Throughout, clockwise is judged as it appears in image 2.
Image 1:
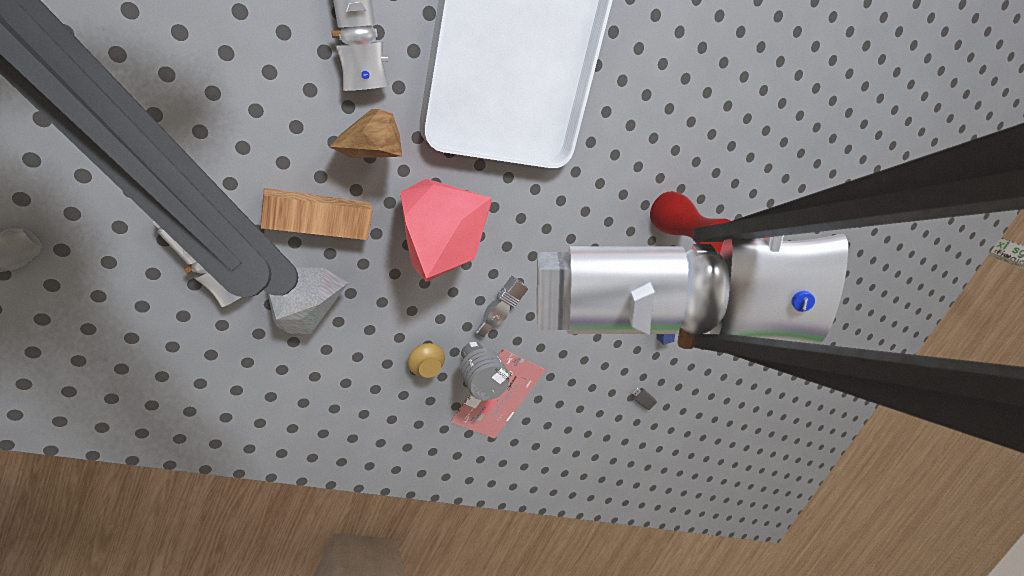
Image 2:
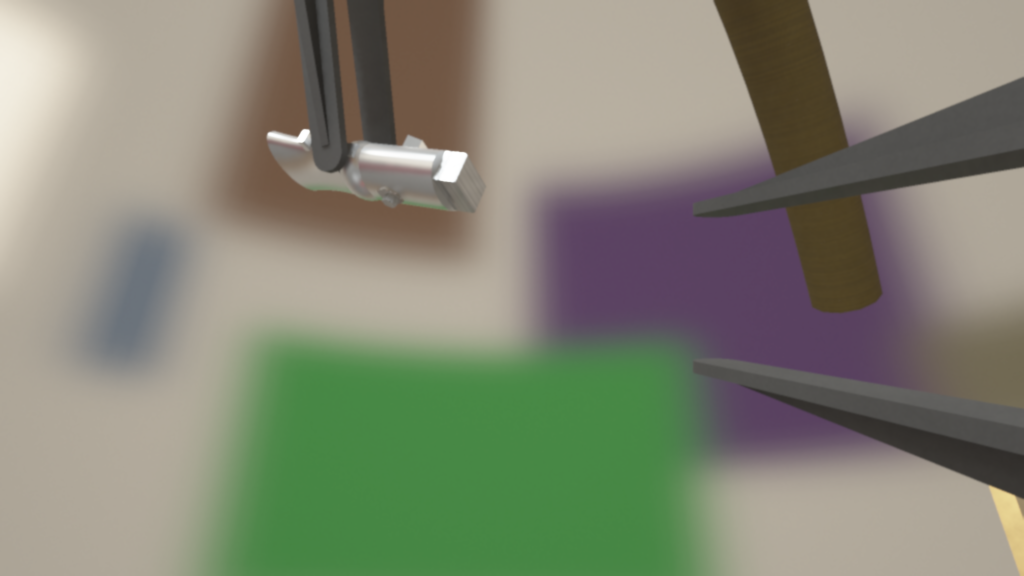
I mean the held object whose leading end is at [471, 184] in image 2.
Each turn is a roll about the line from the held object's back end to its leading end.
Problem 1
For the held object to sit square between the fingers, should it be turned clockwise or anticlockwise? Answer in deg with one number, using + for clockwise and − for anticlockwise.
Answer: -27
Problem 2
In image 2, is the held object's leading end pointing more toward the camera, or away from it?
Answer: toward
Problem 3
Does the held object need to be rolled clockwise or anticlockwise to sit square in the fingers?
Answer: anticlockwise
